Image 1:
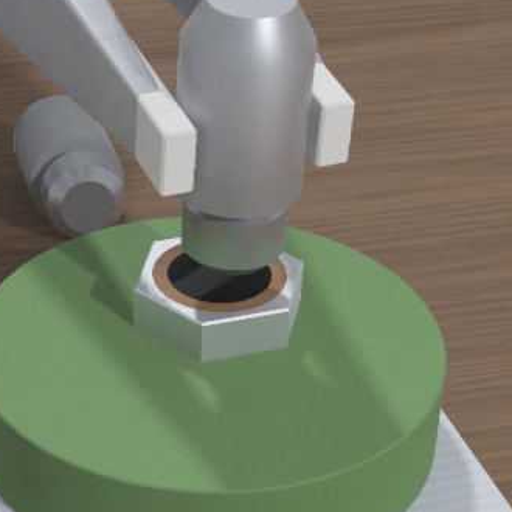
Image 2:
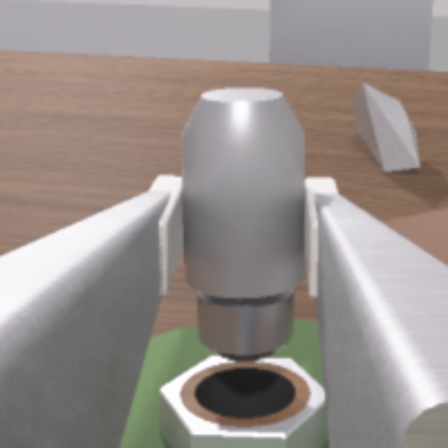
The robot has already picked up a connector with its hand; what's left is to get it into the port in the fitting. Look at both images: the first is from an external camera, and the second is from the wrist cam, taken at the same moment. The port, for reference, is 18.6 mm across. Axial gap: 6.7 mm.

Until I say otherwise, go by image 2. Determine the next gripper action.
Shift the connector 4.6 mm closer to the camera. Then push it straight in.
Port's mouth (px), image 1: [219, 274]
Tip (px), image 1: [231, 255]
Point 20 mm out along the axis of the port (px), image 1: [224, 174]
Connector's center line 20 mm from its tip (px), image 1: [239, 152]
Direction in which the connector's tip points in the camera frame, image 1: [-0.03, 0.76, 0.65]
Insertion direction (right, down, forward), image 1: [-0.01, 0.75, 0.66]
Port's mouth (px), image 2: [245, 391]
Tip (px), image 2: [246, 346]
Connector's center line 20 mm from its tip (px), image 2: [244, 243]
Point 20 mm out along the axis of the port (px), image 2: [246, 287]
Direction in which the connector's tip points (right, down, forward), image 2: [0.01, 0.99, 0.17]
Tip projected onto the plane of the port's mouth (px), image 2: [246, 379]
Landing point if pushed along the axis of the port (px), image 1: [229, 287]
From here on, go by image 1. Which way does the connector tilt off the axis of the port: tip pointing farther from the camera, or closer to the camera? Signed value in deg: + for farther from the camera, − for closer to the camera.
-0.4
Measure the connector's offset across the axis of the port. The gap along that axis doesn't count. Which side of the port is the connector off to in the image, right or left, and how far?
Right, 1.9 mm
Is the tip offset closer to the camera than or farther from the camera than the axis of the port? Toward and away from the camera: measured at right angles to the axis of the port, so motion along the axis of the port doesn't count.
Closer
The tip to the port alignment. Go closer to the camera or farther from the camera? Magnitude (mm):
4.2 mm farther
